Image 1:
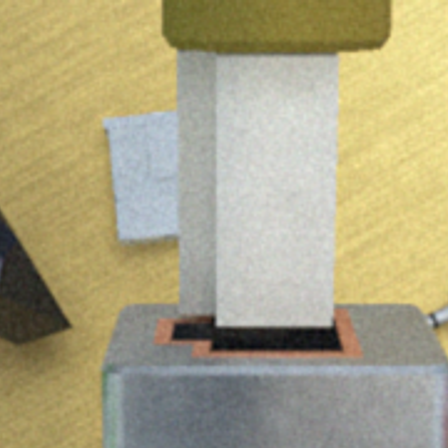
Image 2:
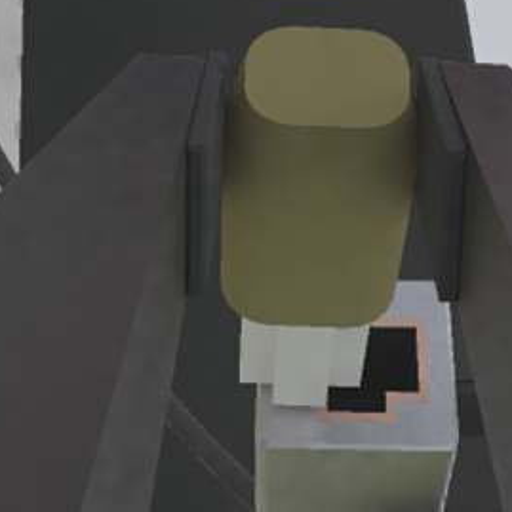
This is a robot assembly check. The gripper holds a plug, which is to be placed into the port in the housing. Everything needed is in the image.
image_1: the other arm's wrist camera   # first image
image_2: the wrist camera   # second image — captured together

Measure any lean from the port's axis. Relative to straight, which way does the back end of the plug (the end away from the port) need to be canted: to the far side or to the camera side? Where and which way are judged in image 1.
Far side
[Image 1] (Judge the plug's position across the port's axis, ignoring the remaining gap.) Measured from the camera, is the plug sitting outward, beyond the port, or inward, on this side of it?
Outward
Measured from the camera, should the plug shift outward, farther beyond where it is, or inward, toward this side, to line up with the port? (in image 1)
Inward
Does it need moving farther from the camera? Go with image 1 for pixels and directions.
No.
